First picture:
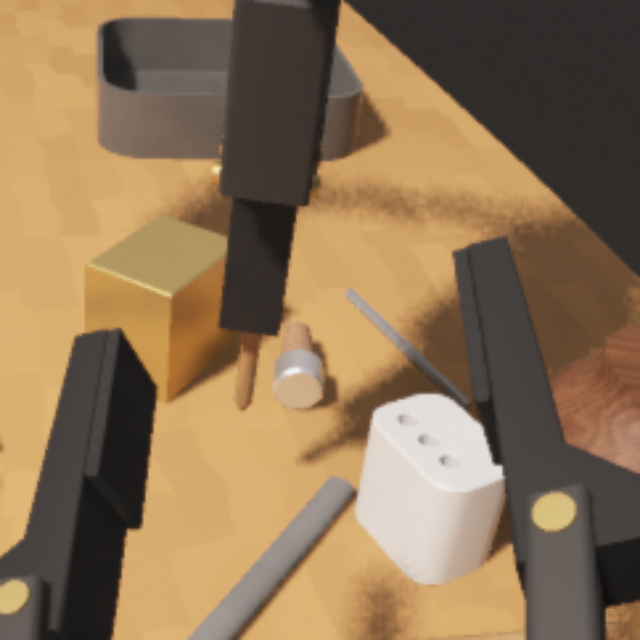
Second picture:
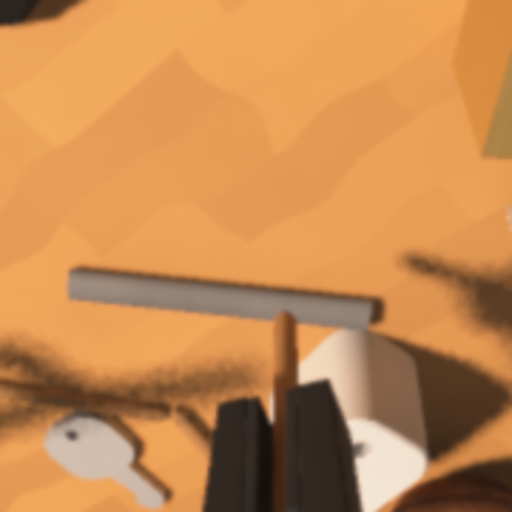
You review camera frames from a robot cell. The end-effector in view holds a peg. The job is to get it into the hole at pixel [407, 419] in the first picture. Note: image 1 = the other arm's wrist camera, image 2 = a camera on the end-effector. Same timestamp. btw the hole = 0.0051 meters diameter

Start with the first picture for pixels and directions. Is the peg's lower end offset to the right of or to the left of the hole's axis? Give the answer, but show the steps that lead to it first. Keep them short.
Leading end at (241, 409), hole at (407, 419)
Gap along the axis ≈ 0.2 mm
Pushed straight in, it lands at (241, 410)
Its miss has a component of 165.7 px left
Scale that way ≈ 3.95 px/mm
Offset = 165.7 / 3.95 = 41.9 mm
Final answer: Left
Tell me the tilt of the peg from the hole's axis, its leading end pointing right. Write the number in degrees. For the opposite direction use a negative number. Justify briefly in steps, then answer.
Leading end at (241, 409)
20 mm back along its center line: (250, 343)
If it were straight, that would be at (248, 344)
The difference has a component of 2.5 px right
At about 4.13 px/mm, that's 2.5 / 4.13 = 0.6 mm
Its rear end leans asin(0.6 / 20) = 2° that way, so its leading end points left
Final answer: -2
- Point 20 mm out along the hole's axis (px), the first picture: (420, 355)
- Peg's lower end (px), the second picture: (285, 312)
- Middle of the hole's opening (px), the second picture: (362, 450)
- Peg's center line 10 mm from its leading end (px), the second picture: (285, 346)
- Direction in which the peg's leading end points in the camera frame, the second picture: [0.07, -0.67, 0.74]
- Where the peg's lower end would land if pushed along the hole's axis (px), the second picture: (285, 312)
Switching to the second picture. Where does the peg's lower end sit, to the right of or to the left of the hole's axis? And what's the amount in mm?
Left, 15.1 mm
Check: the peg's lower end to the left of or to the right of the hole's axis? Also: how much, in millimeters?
Left, 15.1 mm
